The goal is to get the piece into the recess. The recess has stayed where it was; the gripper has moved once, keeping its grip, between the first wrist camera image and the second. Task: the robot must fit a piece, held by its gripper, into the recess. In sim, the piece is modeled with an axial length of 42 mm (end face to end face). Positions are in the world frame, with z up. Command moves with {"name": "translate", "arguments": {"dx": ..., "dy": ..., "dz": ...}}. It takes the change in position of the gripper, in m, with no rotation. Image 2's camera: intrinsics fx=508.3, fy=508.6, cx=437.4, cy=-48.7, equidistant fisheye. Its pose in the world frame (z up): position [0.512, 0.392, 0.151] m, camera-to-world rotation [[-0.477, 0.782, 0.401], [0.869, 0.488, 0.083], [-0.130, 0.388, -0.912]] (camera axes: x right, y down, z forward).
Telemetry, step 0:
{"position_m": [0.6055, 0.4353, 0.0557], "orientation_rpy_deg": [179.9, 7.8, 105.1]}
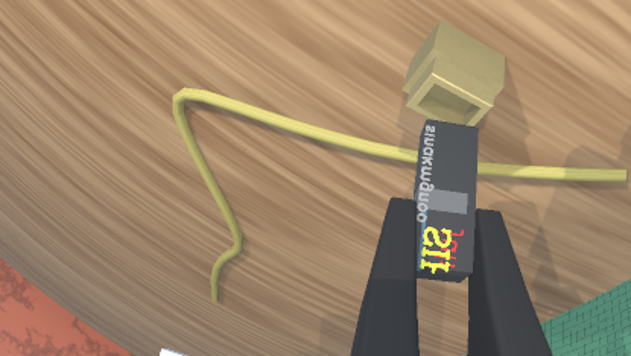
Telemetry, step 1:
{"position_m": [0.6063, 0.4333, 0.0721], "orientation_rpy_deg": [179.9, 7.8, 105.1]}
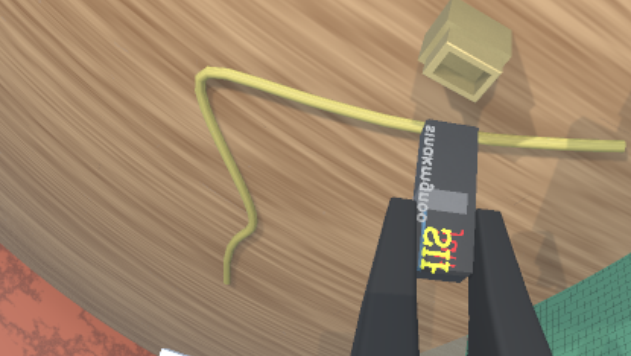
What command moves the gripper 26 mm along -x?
{"name": "translate", "arguments": {"dx": -0.0260, "dy": 0.0000, "dz": 0.0000}}

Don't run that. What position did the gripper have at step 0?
[0.6055, 0.4353, 0.0557]

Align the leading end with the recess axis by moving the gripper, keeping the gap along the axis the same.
{"name": "translate", "arguments": {"dx": -0.0022, "dy": 0.0002, "dz": 0.0000}}
